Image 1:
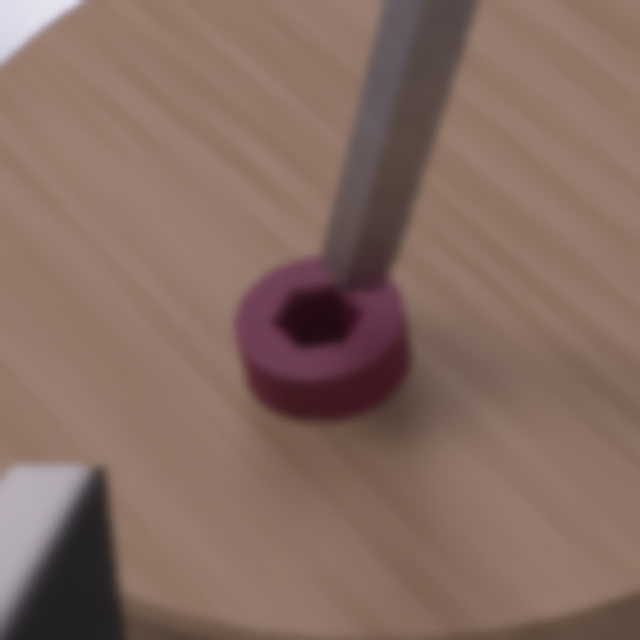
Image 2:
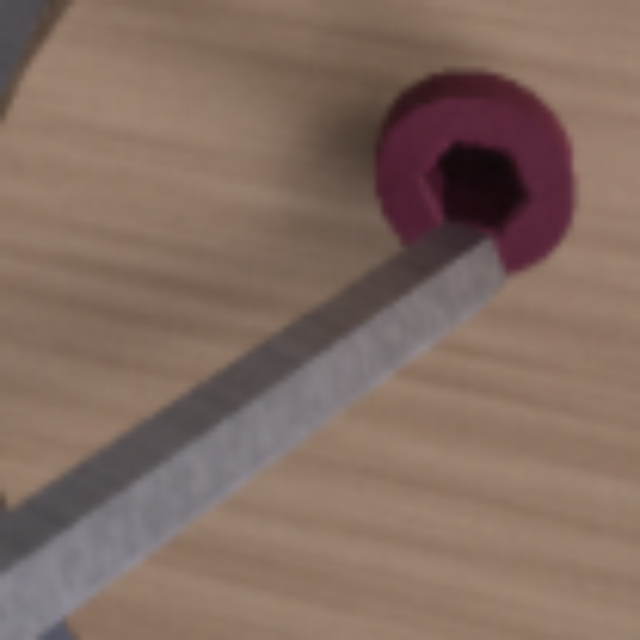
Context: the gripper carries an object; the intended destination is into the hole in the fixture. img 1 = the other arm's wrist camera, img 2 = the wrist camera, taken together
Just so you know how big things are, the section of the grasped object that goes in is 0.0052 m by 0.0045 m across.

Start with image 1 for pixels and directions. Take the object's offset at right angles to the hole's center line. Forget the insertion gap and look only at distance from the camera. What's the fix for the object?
Move it toward the camera.
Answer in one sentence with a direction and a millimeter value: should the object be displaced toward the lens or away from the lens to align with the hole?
It should be displaced 1.6 mm toward the lens.
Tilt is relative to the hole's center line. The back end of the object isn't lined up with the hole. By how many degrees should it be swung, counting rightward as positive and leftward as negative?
-11°
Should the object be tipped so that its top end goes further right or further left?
left
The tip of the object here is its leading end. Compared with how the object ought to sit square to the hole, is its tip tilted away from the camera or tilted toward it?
Away from the camera
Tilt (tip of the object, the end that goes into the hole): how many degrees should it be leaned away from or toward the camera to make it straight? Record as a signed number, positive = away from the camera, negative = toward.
-22°
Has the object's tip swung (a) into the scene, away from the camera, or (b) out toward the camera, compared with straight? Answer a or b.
a
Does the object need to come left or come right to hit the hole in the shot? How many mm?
Left, 3.1 mm
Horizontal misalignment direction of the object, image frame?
right
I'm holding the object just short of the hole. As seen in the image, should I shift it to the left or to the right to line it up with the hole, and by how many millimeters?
To the left, 3.1 mm
